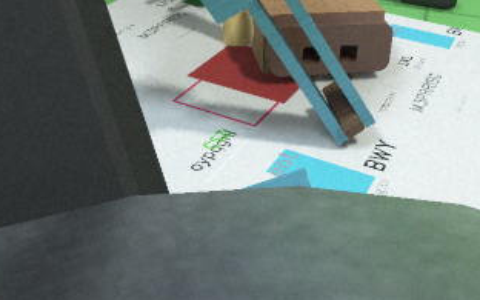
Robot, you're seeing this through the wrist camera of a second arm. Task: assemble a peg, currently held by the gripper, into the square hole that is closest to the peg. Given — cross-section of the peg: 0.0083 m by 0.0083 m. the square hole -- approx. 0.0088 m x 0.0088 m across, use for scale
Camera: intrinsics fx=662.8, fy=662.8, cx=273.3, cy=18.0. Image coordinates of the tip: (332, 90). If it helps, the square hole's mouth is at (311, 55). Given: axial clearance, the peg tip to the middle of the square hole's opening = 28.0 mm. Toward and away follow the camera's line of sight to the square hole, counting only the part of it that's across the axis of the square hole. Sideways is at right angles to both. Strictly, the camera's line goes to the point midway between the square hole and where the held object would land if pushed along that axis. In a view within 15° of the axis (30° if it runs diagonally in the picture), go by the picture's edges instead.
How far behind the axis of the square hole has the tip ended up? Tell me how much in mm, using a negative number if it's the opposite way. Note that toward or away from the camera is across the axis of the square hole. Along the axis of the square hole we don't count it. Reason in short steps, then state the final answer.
Tip at (332, 90), square hole at (311, 55)
Gap along the axis ≈ 28.0 mm
Pushed straight in, it lands at (315, 62)
Its miss has a component of 7.9 px away from the viewer
Scale that way ≈ 1.82 px/mm
Offset = 7.9 / 1.82 = 4.3 mm
So: 4.3
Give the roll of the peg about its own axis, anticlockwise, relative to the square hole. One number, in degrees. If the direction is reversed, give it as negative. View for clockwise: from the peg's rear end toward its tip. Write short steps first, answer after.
Across its tip, its midline runs from (325, 95) to (339, 86)
Matched to the square hole, that would run from (325, 91) to (340, 90)
So it's rolled about 33° anticlockwise
So: 33
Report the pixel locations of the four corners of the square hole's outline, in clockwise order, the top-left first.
(303, 47), (321, 46), (319, 63), (301, 64)
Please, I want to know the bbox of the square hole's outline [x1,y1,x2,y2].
[301, 46, 321, 64]
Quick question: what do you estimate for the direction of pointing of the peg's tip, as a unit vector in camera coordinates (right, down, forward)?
[-0.19, -0.39, 0.90]
